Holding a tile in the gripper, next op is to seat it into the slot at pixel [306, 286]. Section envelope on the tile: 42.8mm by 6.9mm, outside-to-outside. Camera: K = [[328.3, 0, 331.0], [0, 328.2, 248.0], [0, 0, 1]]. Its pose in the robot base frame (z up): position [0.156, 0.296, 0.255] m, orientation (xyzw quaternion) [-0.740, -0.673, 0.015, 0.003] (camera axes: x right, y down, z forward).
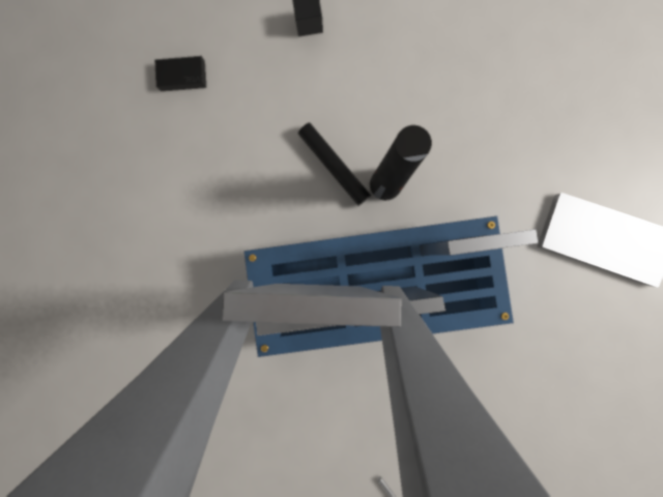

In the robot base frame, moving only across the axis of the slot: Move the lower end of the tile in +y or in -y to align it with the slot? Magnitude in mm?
11 mm -y
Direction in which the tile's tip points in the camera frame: [-0.02, 0.08, 1.00]
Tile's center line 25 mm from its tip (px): (317, 294)
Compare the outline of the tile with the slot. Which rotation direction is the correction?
Counterclockwise
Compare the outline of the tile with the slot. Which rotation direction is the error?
Clockwise
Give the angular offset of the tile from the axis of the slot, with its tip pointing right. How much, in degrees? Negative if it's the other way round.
-2
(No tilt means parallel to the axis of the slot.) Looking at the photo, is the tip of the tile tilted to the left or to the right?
To the left.
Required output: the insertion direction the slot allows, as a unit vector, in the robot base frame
[0.00, 0.00, -1.00]
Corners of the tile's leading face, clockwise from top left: (276, 283), (360, 286), (360, 299), (276, 297)
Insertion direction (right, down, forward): [0.02, 0.02, 1.00]
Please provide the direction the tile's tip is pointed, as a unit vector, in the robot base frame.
[0.05, -0.05, -1.00]
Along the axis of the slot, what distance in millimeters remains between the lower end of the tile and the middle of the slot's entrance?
Can't tell exactly from nearly end-on: probably 34 to 57 mm. A look from the side would settle it.
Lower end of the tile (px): (318, 291)
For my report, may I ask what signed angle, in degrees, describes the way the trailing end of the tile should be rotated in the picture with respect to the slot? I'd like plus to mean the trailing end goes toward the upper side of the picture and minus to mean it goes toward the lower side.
-3°
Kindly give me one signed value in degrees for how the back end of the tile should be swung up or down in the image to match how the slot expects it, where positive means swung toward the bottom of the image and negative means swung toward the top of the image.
+3°
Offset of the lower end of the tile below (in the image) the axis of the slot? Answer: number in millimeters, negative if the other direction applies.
-1
